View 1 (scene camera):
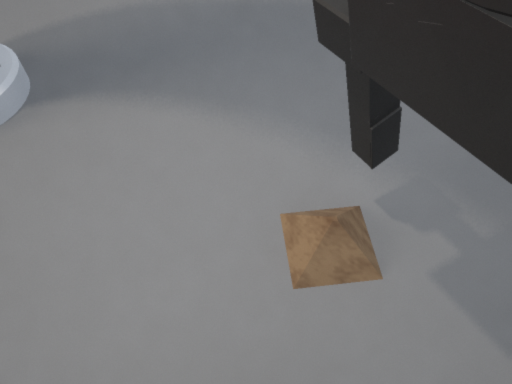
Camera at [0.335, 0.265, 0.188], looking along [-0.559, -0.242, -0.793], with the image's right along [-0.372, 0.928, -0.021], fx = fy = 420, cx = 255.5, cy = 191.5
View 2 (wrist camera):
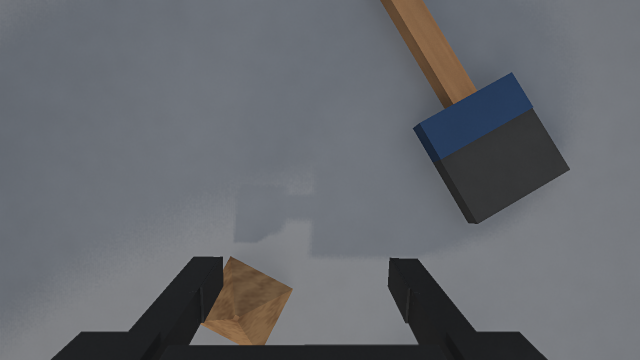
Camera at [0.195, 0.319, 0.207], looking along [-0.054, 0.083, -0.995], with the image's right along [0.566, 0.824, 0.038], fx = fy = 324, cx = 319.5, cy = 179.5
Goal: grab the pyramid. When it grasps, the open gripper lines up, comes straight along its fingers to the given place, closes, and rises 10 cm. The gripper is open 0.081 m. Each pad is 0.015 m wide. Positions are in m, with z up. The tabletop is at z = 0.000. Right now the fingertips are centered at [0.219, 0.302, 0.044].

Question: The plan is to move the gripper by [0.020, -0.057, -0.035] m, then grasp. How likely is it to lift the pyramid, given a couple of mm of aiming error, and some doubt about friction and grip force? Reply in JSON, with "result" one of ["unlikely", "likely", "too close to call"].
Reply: {"result": "unlikely"}
